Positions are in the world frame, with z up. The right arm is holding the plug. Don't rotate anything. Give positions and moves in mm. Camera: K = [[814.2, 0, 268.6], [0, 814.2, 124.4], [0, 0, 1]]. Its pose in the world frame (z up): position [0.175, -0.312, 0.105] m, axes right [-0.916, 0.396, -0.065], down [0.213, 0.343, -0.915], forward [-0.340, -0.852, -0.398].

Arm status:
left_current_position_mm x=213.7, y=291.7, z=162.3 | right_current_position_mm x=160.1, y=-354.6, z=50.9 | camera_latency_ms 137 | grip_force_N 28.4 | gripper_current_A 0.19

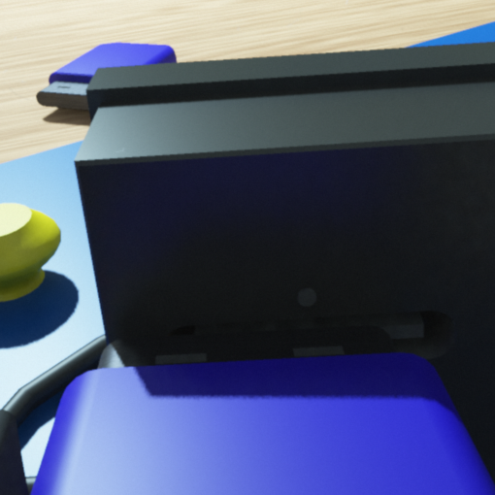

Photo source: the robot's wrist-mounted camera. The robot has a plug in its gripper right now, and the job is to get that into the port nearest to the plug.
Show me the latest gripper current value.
0.19 A
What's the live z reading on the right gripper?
50.9
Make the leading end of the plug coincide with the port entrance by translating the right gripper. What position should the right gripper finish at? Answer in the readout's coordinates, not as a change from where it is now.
x=153.5, y=-353.3, z=50.9
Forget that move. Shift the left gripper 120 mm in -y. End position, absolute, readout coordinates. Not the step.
x=213.7, y=171.7, z=162.3
